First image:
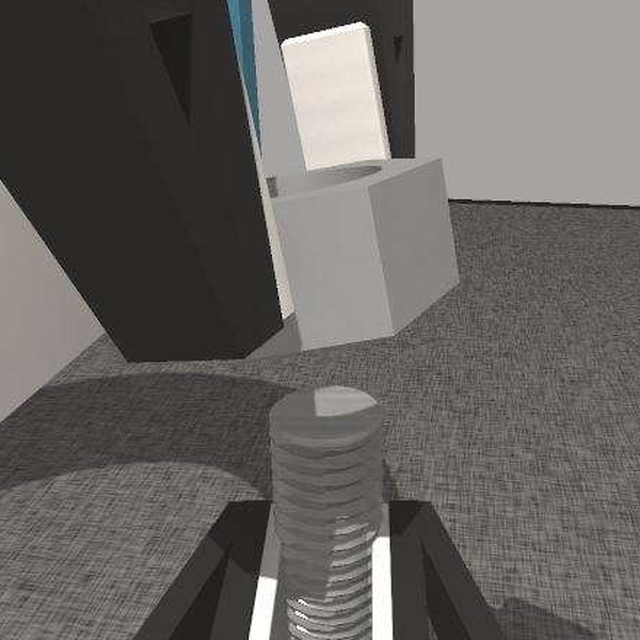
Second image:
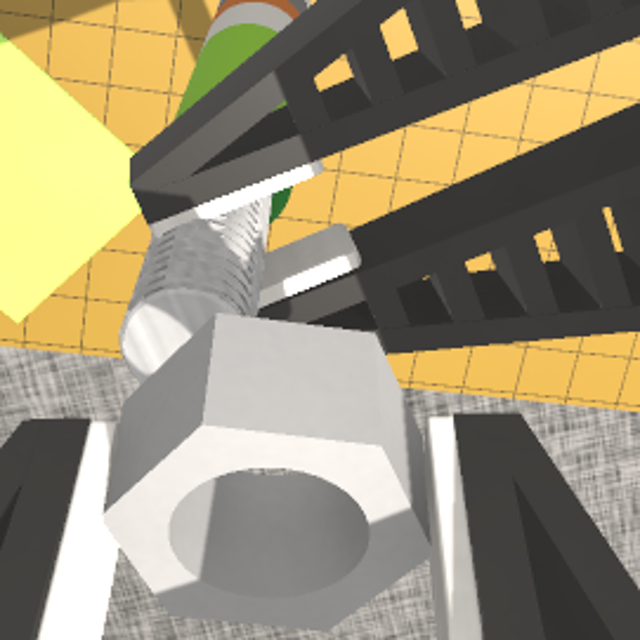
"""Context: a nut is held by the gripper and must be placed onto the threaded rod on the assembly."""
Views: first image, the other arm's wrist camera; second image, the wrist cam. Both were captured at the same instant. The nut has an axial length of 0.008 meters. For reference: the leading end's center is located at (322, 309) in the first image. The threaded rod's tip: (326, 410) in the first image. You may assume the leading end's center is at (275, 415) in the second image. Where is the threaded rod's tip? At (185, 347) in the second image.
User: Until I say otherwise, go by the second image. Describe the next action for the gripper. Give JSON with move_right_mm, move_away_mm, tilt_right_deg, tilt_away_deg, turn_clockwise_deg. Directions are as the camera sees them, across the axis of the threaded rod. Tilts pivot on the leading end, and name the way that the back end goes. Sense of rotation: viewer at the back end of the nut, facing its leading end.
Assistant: {"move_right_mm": -6.7, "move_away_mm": 4.4, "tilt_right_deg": -2, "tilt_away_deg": -10, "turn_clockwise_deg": 0}
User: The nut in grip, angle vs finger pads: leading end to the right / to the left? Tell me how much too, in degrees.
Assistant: 0°
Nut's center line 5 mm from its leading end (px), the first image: (307, 237)
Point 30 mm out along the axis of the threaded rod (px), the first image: (316, 28)
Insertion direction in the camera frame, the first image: [0.00, 0.94, 0.33]
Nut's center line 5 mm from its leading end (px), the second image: (272, 482)
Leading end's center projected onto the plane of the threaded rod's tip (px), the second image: (284, 309)
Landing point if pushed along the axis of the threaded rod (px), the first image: (326, 465)
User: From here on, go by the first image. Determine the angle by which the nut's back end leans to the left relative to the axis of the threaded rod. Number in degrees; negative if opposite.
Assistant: 10
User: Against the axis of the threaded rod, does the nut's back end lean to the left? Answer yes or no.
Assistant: Yes
